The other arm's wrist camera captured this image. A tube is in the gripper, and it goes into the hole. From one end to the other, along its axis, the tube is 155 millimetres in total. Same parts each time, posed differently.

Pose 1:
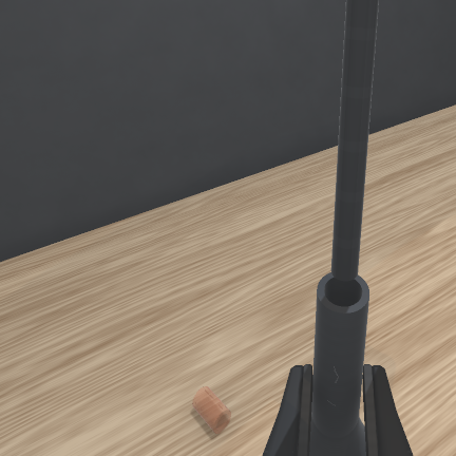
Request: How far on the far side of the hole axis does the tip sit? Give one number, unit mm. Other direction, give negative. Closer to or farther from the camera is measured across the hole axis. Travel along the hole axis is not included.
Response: 0.0

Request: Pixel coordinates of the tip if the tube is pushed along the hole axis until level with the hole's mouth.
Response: [343, 290]

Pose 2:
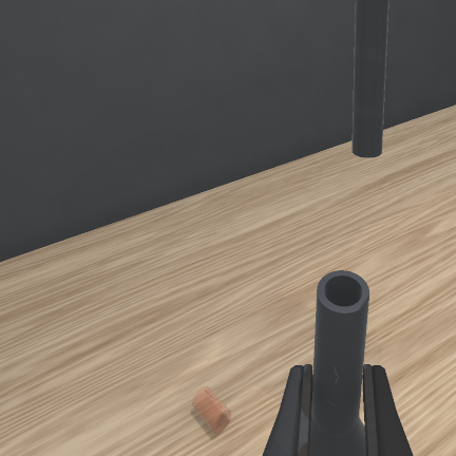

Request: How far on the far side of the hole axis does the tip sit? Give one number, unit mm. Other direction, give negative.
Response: -0.9

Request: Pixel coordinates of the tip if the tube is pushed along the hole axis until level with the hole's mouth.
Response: [355, 295]

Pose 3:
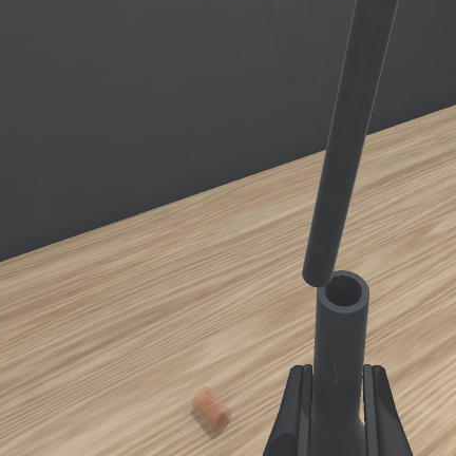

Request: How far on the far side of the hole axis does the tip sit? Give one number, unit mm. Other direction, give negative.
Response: -7.1

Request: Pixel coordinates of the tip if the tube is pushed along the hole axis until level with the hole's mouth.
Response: [315, 321]

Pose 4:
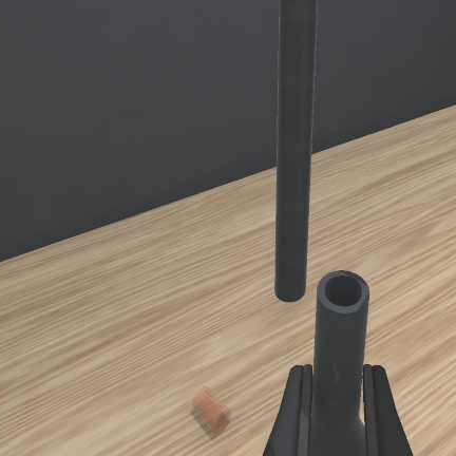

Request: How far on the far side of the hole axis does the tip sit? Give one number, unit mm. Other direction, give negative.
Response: -8.4

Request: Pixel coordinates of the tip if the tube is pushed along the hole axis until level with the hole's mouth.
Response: [289, 328]

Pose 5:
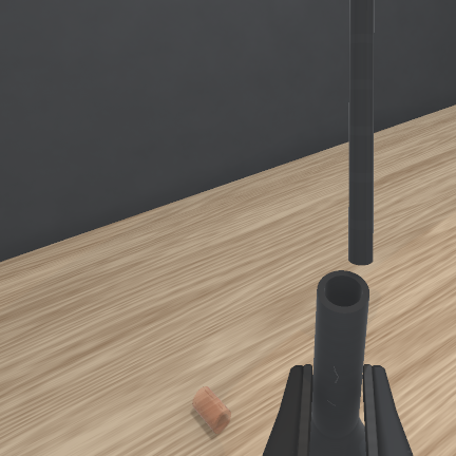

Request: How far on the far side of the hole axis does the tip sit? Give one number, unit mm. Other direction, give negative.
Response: 5.9

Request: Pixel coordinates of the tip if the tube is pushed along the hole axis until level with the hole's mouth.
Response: [360, 269]
